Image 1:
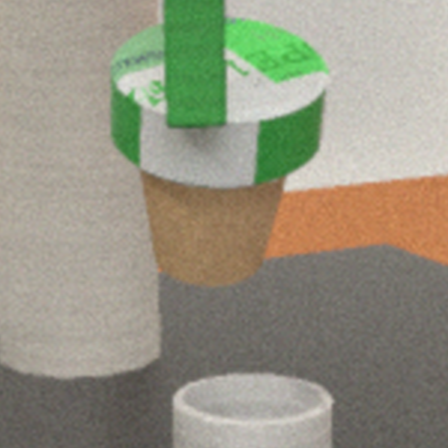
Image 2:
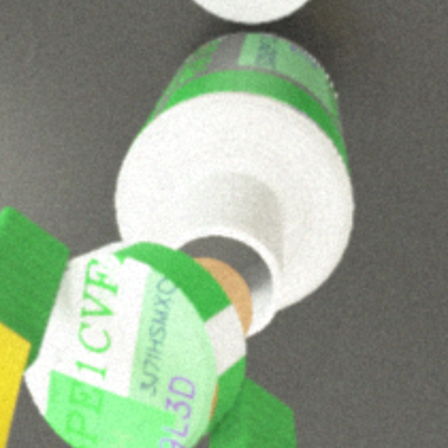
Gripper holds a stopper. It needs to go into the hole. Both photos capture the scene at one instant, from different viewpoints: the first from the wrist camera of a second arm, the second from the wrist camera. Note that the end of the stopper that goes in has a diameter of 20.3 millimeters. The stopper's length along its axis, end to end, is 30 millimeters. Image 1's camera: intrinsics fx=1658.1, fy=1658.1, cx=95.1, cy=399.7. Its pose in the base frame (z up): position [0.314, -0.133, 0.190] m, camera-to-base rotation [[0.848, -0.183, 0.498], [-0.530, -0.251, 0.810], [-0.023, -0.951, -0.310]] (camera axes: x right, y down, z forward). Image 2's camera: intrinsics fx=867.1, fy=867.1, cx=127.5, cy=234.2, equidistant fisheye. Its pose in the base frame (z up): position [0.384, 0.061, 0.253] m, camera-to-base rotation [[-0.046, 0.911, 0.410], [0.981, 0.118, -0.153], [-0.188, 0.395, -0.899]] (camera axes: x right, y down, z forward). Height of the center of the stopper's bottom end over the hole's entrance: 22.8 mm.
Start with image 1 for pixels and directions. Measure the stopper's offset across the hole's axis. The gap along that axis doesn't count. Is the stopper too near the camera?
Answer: Yes
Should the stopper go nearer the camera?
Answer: No
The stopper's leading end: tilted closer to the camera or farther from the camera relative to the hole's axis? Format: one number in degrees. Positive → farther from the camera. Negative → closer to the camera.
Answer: +20.6
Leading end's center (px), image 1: x=208, y=254
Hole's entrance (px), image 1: x=252, y=396
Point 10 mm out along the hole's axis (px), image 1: x=252, y=331
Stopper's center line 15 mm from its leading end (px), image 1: x=213, y=162
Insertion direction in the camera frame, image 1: [0.02, 0.95, 0.31]
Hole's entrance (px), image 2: x=217, y=287
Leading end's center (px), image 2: x=206, y=306
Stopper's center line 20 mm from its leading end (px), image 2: x=146, y=344
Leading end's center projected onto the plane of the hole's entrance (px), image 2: x=219, y=246
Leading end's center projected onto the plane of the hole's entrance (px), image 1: x=208, y=407
